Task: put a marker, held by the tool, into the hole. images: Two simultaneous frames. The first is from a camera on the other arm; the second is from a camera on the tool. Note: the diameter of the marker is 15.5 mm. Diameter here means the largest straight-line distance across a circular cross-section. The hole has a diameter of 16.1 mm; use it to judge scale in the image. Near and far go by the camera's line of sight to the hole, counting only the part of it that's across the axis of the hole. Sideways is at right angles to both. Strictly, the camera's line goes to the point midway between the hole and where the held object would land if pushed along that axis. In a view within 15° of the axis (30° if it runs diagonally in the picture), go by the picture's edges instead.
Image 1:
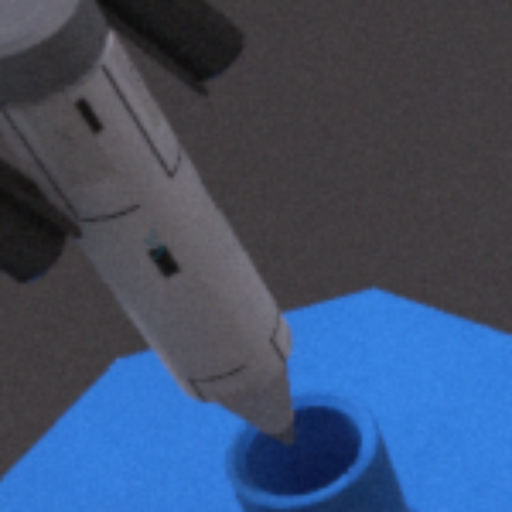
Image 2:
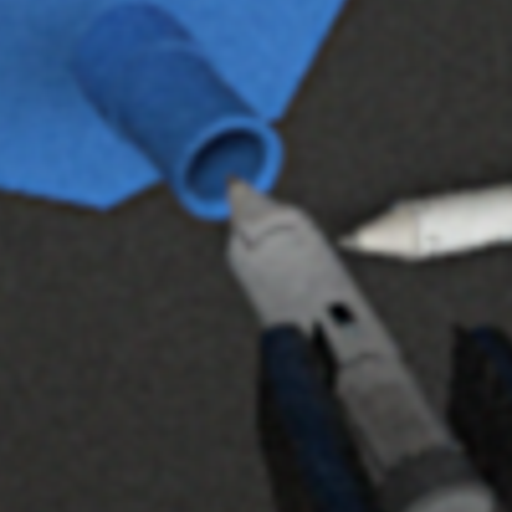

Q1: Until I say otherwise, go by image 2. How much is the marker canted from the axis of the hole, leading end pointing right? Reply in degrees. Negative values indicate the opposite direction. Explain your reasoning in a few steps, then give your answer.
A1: Leading end at (229, 178)
50 mm back along its center line: (342, 357)
If it were straight, that would be at (375, 347)
The difference has a component of 32.0 px left
At about 6.56 px/mm, that's 32.0 / 6.56 = 4.9 mm
Its back end leans asin(4.9 / 50) = 6° that way, so its leading end points right
Answer: 6

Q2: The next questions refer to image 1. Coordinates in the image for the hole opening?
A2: (301, 444)

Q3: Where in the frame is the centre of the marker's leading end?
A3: (289, 440)

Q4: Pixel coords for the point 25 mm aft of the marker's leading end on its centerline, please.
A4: (221, 336)

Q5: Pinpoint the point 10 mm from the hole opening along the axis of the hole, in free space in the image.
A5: (282, 399)

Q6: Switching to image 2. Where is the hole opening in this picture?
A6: (230, 169)

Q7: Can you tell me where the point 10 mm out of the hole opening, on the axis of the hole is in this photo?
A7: (256, 198)

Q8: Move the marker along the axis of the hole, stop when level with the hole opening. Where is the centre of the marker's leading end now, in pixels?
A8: (224, 171)

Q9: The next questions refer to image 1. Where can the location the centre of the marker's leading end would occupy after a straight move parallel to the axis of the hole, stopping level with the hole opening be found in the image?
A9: (294, 450)
